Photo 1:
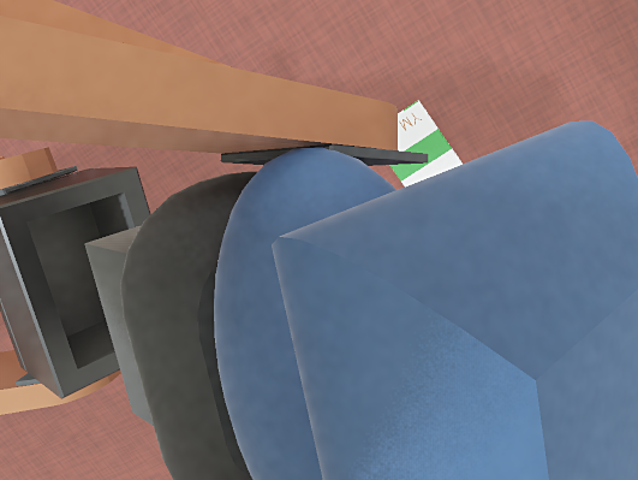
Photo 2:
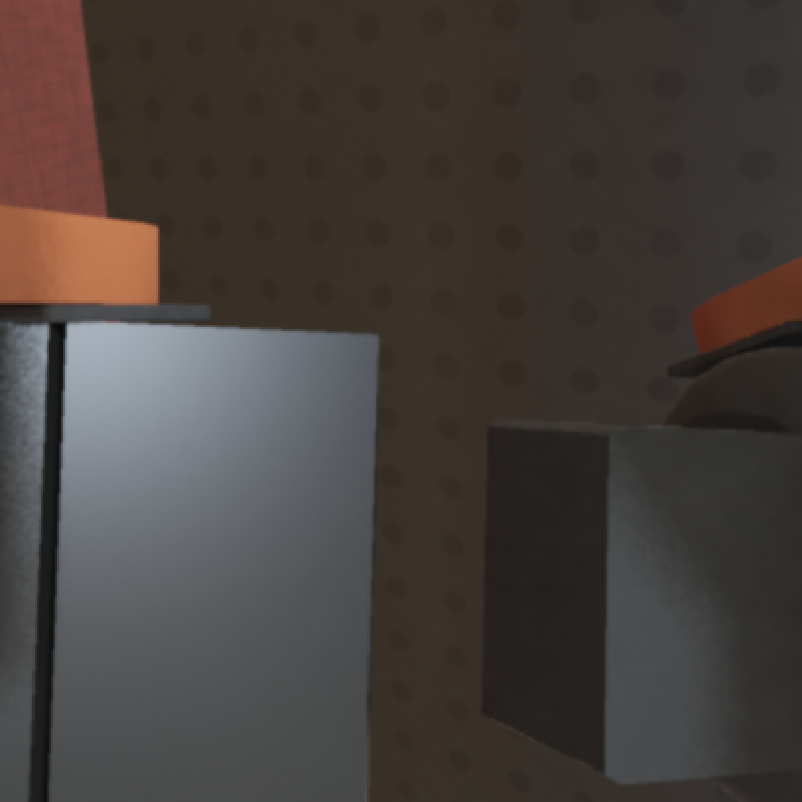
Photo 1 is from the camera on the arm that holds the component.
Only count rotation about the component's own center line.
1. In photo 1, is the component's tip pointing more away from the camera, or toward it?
away

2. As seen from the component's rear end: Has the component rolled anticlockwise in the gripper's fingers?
yes
